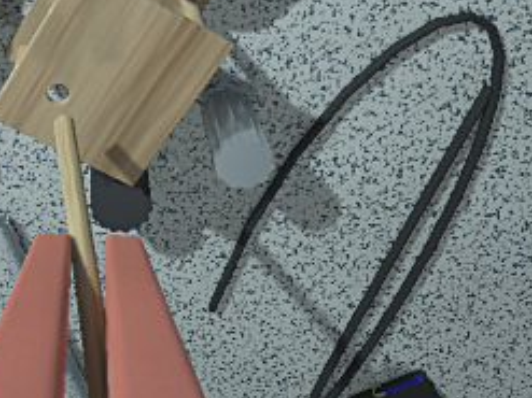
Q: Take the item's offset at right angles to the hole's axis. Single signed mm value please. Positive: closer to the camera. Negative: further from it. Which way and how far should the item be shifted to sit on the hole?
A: 1.2
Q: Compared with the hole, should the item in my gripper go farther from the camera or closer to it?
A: It should go closer to the camera.
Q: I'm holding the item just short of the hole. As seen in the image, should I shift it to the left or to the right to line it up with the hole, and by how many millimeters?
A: To the left, 2.1 mm
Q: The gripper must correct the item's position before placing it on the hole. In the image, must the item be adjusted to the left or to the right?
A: To the left
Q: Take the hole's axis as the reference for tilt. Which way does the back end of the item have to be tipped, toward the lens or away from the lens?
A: Toward the lens
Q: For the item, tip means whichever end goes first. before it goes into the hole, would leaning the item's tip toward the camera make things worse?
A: yes
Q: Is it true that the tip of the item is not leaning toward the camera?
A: No
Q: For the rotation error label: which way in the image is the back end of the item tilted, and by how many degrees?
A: Right, 10°
